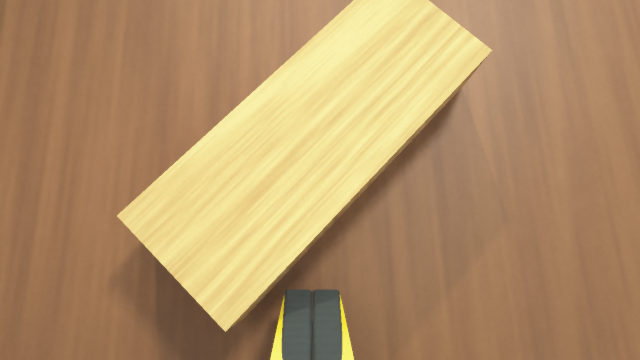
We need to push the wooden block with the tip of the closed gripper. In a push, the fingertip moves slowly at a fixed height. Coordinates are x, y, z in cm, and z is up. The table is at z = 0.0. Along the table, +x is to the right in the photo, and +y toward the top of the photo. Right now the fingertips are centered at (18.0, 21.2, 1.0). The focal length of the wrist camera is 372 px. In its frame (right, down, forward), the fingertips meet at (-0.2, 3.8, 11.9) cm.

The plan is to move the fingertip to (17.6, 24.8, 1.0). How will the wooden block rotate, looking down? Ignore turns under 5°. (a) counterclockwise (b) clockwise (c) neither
b

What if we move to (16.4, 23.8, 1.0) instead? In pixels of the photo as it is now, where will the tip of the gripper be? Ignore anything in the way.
(265, 216)
